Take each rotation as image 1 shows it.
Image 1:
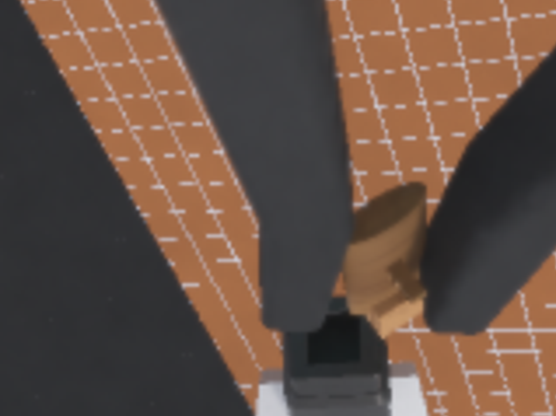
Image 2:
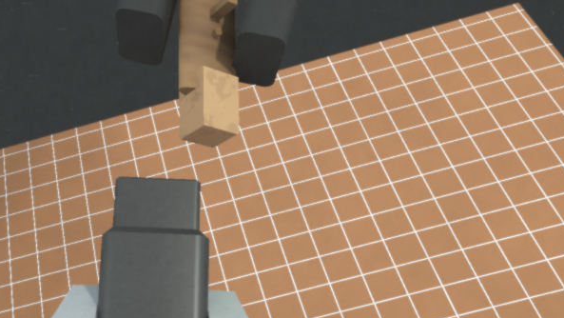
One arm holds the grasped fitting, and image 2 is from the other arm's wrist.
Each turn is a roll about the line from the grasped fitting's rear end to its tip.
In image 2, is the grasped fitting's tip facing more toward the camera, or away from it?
Toward
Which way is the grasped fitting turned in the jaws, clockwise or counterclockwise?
Counterclockwise
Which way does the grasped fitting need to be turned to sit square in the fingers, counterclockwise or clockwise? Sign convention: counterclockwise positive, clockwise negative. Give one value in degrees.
-32
